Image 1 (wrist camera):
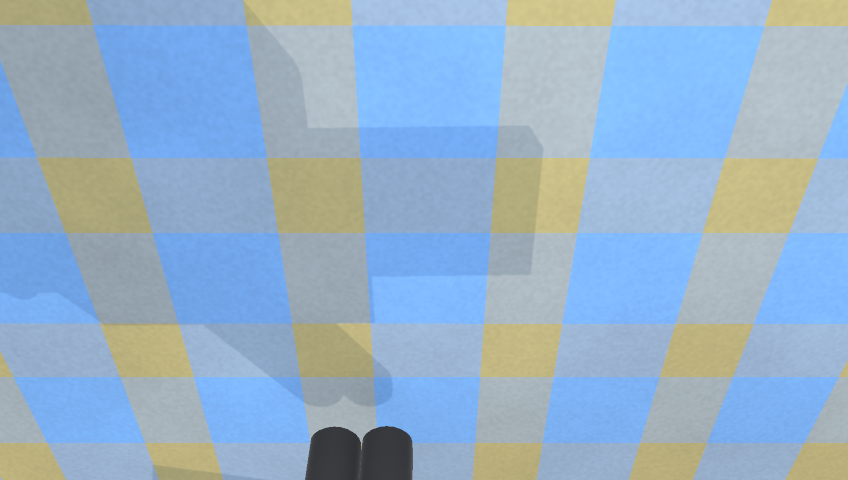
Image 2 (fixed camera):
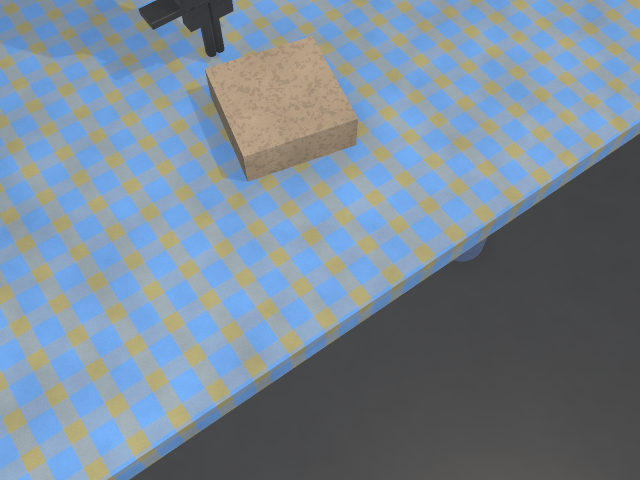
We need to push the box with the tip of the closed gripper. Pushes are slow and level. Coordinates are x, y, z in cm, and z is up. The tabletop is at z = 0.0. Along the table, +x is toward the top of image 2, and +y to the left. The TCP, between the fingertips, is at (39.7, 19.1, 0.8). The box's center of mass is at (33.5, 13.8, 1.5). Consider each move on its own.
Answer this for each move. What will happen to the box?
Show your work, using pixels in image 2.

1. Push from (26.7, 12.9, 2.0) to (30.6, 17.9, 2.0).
Center of mass: (280, 106)
Path: (291, 181) to (220, 135)
Looking along the push, its line passes 4.8 cm left of the center of mass.
Pushing on the left turns it clockwise.
Answer: It slides, and turns clockwise by about 30° (seen from above).

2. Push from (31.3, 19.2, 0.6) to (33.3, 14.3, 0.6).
Center of mass: (280, 106)
Path: (206, 138) to (274, 116)
Looking along the push, its line passes 0.1 cm left of the center of mass.
That leaves almost no lever to turn it.
Answer: It slides along with almost no turn.
